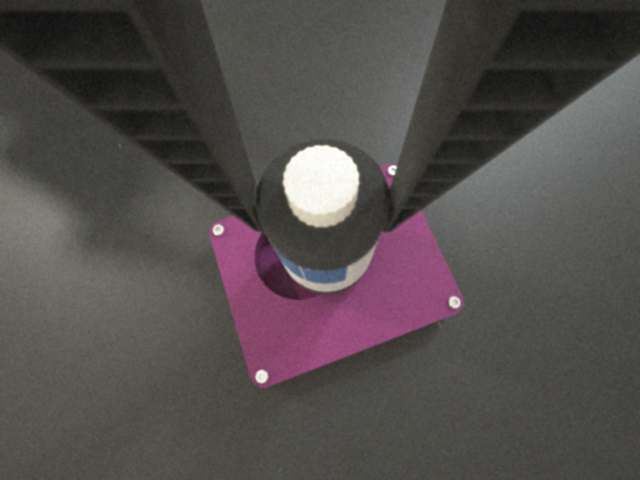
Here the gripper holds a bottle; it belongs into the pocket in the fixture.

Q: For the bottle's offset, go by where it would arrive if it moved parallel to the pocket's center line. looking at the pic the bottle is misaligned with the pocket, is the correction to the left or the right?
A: to the left
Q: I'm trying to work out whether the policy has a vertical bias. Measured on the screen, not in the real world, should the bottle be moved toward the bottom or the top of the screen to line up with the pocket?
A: Bottom
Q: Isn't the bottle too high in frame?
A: Yes
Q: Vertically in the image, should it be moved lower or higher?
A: Lower
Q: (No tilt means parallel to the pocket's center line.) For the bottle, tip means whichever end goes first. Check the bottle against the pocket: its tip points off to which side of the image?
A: Right
